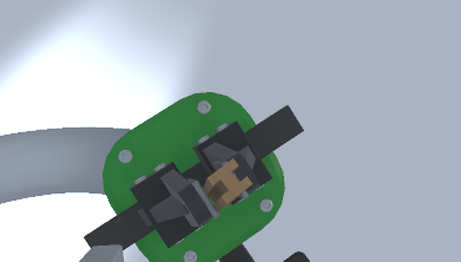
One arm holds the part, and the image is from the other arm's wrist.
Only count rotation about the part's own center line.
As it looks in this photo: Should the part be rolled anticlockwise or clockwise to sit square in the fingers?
Clockwise
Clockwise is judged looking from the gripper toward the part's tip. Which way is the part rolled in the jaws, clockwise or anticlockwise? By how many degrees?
Clockwise, 4°
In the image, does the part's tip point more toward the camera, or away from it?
Toward
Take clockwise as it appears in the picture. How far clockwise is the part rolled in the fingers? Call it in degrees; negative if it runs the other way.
-4
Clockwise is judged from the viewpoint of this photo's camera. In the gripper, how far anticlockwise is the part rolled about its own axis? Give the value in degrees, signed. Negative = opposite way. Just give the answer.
4
